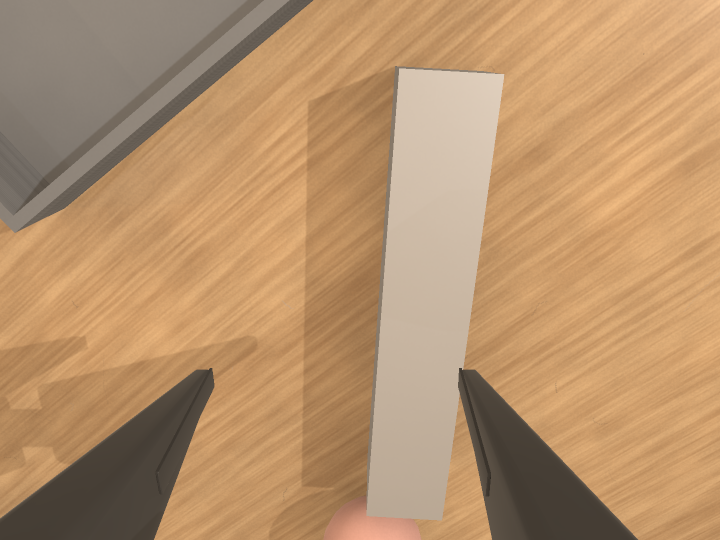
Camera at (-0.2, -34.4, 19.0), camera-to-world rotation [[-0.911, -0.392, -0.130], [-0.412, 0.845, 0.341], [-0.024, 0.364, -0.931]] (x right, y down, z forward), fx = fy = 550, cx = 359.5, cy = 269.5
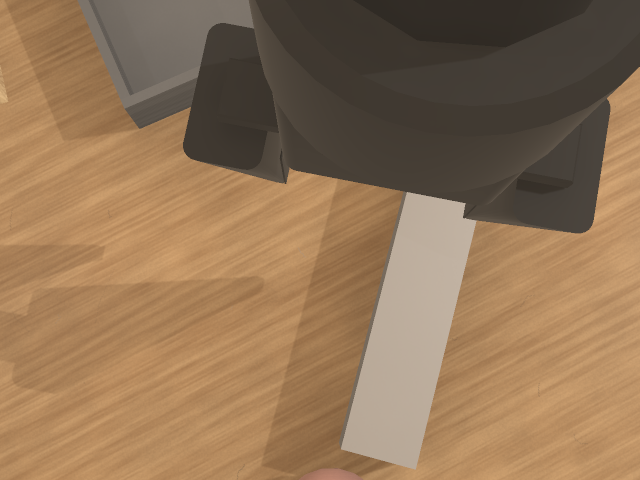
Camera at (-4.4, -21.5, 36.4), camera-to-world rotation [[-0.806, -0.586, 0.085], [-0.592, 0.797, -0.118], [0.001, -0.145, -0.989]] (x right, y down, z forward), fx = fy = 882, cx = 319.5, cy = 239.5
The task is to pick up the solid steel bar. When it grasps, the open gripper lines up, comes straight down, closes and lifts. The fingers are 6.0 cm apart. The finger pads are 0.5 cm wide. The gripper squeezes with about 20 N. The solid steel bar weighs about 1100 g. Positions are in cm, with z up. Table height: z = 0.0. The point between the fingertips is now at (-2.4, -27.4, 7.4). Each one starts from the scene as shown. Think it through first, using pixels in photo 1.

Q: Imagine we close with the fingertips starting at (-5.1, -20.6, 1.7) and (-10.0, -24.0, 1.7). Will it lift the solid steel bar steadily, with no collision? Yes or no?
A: Open fingertips: (337, 457) and (492, 438)
Their height above the table: 1.7 cm
Way in: clear.
The fingers overlap it by 1.4 cm from their tips.
Width at the pads: 2.9 cm
Once gripped, the pads press on it about 10° from head-on.
Weight: about 1100 g
Center of mass: (420, 310), 5.8 cm horizontally from the middle of where it's gripped
That's more twist than the pads can resist.
Answer: No

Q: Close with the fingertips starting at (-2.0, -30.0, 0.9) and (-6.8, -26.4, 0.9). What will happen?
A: Open fingertips: (367, 205) and (445, 343)
Their height above the table: 0.9 cm
Way in: a finger hits the solid steel bar at (460, 372).
Answer: A finger hits the solid steel bar on the way in.

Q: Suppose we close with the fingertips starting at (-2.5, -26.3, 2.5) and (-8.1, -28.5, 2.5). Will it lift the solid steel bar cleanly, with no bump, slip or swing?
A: Open fingertips: (333, 321) and (513, 330)
Their height above the table: 2.5 cm
Way in: clear.
The fingers overlap it by 0.6 cm from their tips.
Width at the pads: 2.8 cm
Once gripped, the pads press on it head-on.
Weight: about 1100 g
Center of mass: (420, 310), 0.1 cm horizontally from the middle of where it's gripped
The pads can hold that.
Answer: Yes.

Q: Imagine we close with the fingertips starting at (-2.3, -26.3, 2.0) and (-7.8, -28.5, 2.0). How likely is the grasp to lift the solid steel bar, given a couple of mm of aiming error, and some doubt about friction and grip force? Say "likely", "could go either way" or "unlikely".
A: Open fingertips: (328, 312) and (504, 322)
Their height above the table: 2.0 cm
Way in: clear.
The fingers overlap it by 1.1 cm from their tips.
Width at the pads: 2.8 cm
Once gripped, the pads press on it head-on.
Weight: about 1100 g
Center of mass: (420, 310), 0.1 cm horizontally from the middle of where it's gripped
The pads can hold that.
Answer: likely

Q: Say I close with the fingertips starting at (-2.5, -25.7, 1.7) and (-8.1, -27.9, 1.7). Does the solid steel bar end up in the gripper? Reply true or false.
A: Open fingertips: (329, 324) and (499, 334)
Their height above the table: 1.7 cm
Way in: clear.
The fingers overlap it by 1.5 cm from their tips.
Width at the pads: 2.8 cm
Once gripped, the pads press on it head-on.
Weight: about 1100 g
Center of mass: (420, 310), 0.7 cm horizontally from the middle of where it's gripped
The pads can hold that.
Answer: true
